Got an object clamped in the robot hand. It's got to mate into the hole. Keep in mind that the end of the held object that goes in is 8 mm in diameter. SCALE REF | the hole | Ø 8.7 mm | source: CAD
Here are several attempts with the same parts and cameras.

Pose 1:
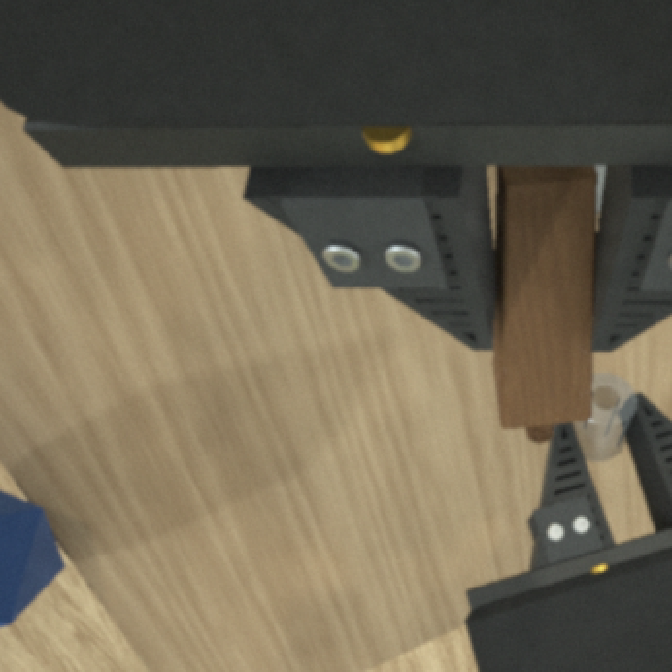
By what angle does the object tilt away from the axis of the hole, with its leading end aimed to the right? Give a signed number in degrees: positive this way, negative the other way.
3.7
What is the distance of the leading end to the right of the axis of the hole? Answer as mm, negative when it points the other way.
-16.7
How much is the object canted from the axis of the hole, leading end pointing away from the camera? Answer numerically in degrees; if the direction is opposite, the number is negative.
-4.6
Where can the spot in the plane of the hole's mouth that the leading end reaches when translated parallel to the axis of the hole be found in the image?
(537, 450)

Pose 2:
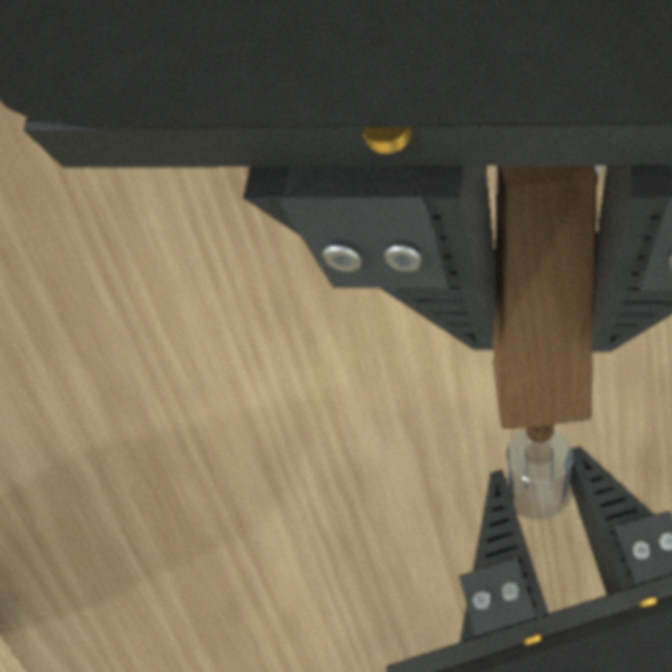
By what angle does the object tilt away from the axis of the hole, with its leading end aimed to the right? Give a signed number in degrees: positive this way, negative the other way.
0.0
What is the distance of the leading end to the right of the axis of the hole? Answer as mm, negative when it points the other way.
0.0
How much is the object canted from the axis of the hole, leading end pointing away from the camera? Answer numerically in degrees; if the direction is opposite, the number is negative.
0.0
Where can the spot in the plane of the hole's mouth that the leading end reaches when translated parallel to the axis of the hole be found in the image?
(539, 452)

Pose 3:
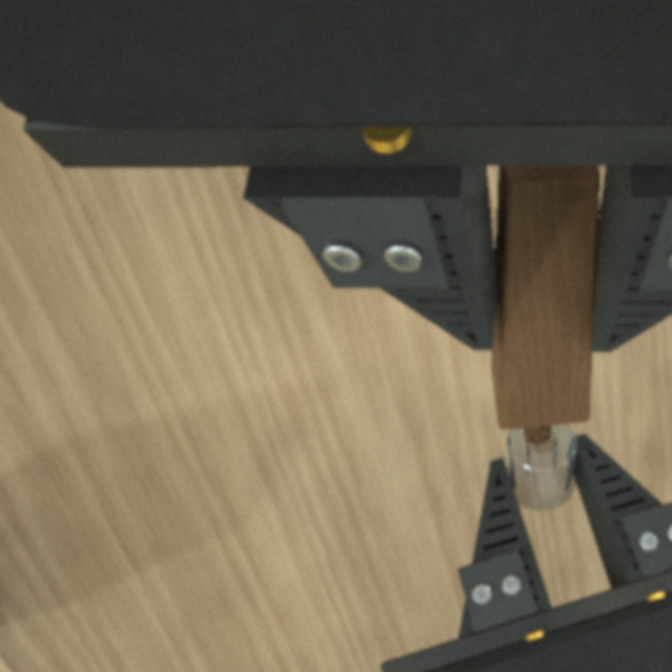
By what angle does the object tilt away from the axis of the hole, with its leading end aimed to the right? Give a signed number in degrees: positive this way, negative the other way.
-0.9
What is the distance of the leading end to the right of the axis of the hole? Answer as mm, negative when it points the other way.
-1.4
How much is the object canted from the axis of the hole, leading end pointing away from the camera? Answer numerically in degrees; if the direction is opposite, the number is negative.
-1.3
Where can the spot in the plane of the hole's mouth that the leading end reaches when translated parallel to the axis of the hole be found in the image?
(536, 440)

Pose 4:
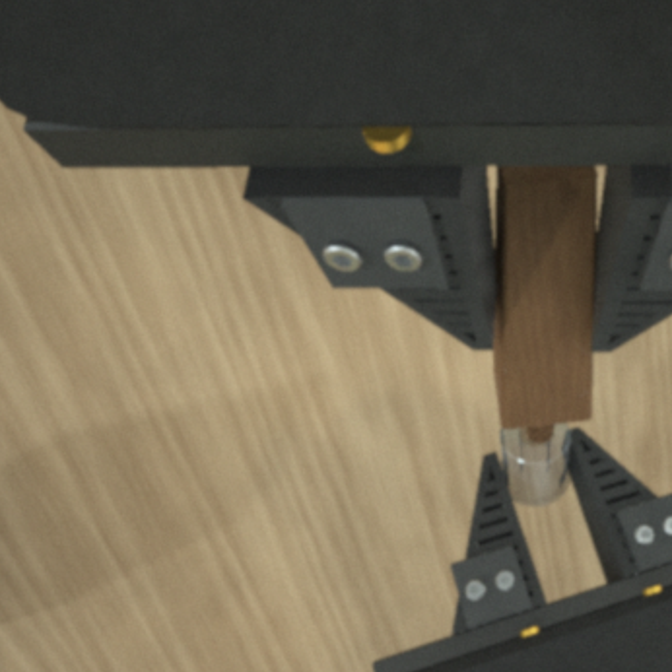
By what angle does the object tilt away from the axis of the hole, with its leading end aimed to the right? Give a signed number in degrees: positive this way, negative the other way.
0.1
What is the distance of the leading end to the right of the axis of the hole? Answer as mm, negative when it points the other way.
1.4
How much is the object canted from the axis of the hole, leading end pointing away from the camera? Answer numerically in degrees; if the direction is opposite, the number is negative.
0.0
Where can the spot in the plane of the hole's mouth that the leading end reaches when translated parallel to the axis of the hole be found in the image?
(539, 432)

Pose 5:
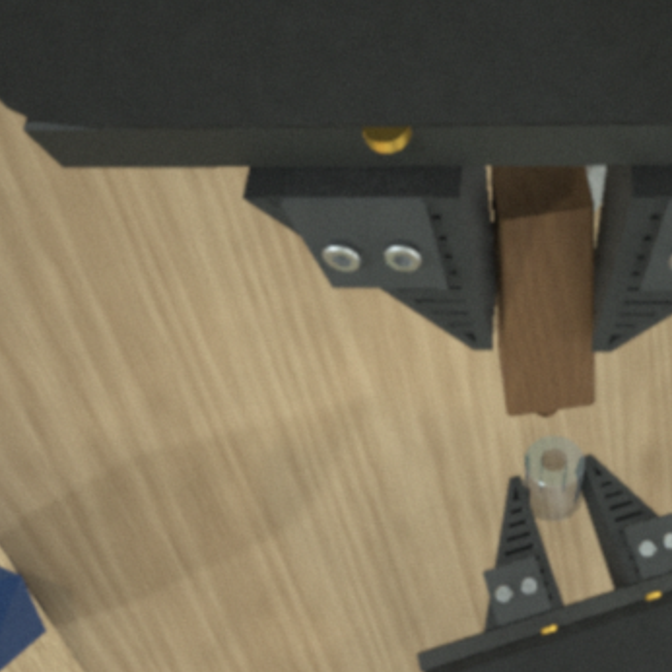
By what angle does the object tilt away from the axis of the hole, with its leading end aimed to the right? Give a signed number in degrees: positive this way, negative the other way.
1.4
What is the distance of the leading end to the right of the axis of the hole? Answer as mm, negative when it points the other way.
-3.4
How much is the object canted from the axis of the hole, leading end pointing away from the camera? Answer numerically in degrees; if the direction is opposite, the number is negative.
10.8
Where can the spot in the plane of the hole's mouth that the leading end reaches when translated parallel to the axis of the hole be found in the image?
(544, 454)
